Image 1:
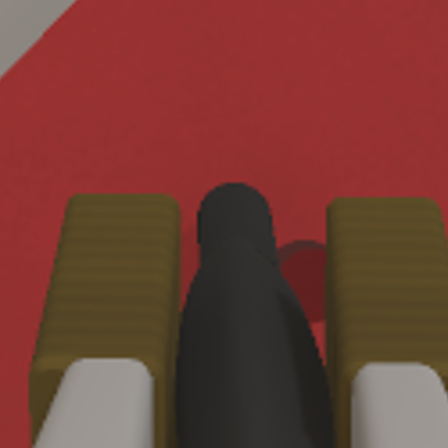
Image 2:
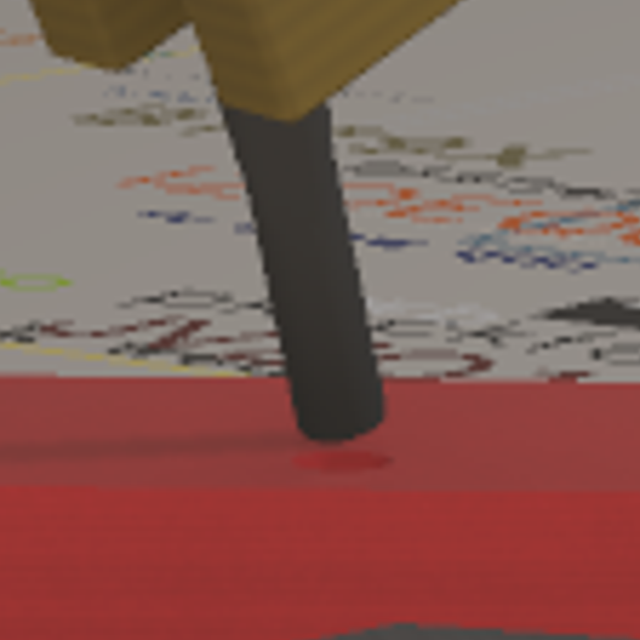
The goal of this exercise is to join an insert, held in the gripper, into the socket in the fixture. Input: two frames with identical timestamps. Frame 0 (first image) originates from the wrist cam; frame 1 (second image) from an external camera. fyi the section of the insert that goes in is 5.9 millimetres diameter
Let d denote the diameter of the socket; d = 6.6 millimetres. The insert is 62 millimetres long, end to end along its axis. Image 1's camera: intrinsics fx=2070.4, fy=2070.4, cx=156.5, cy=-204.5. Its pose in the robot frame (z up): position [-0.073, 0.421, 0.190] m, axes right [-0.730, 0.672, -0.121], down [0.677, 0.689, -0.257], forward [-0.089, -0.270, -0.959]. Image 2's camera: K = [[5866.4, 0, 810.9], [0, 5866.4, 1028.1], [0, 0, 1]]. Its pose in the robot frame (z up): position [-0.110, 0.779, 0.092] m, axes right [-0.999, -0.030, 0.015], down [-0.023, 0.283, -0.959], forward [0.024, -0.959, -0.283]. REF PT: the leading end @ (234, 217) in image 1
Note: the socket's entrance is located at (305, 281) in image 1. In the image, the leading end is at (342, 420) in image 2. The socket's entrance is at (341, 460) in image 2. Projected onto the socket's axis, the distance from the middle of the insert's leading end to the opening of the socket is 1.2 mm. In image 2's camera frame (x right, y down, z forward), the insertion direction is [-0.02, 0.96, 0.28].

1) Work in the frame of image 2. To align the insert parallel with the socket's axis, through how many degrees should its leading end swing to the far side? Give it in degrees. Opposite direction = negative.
-17
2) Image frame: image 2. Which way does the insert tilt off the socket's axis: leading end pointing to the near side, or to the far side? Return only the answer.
Far side
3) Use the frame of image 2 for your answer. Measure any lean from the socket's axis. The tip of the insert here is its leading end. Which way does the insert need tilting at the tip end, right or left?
Left
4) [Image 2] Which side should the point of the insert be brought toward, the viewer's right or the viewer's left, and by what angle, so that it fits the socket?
The viewer's left, 10°
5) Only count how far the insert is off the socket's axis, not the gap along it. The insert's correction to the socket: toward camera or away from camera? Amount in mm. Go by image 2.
Toward camera, 7 mm.
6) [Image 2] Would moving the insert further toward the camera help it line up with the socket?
Yes
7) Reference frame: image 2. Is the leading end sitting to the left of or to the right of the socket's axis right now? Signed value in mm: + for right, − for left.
0
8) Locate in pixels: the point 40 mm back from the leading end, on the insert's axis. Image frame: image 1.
(252, 399)
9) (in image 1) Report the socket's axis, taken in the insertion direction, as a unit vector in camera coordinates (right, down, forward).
[0.12, 0.26, 0.96]
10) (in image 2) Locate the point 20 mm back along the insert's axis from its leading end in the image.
(284, 142)
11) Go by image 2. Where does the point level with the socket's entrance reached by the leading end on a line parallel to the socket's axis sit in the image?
(342, 439)
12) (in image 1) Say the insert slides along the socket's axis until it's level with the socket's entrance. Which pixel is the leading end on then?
(235, 218)
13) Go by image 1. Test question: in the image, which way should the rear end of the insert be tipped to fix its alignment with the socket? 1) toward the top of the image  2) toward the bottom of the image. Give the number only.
1
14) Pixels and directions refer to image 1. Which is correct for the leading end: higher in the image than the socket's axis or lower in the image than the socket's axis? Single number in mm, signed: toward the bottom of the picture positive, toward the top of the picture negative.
-5
